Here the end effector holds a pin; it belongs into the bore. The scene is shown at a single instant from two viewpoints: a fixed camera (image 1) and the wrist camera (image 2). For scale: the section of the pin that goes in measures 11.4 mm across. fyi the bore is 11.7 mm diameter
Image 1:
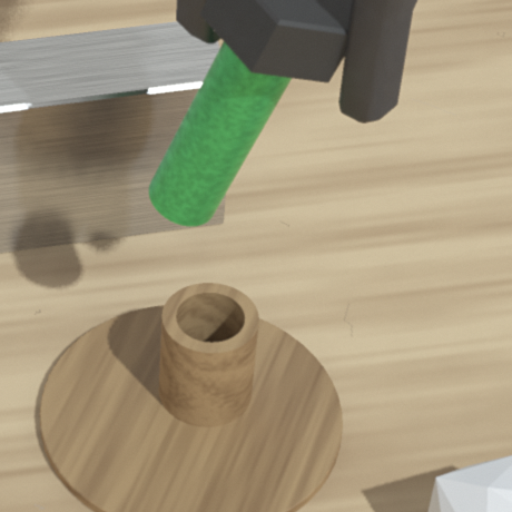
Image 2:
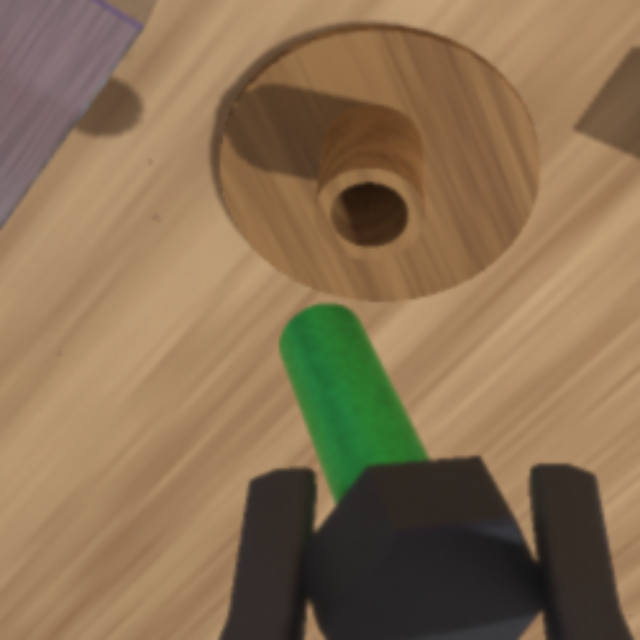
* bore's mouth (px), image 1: (210,317)
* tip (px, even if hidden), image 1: (178,204)
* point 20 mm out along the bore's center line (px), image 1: (216,231)
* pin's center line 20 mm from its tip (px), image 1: (224,121)
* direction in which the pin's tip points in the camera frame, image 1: [-0.29, 0.58, 0.76]
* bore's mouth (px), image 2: (369,215)
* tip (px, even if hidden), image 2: (319,335)
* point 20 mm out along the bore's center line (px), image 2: (365,299)
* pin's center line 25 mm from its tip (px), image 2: (369,450)
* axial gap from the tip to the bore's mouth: 24 mm
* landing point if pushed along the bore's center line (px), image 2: (330,229)
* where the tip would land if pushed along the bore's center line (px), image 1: (173,308)
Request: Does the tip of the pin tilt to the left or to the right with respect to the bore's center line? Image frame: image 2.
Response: left
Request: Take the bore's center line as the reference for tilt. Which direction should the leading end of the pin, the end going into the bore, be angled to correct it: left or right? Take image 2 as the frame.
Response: right
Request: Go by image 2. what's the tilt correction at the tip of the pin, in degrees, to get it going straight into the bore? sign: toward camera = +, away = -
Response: +9°
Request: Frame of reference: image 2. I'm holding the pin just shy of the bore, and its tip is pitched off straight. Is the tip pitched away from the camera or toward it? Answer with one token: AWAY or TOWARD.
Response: AWAY
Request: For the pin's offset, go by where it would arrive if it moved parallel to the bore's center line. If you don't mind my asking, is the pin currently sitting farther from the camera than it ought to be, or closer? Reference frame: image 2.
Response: farther
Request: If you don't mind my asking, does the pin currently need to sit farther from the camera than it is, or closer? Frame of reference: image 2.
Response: closer
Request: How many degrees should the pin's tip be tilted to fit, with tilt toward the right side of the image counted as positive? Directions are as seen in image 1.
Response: 18°
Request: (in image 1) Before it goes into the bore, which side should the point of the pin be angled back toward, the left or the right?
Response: It should be angled back toward the right.
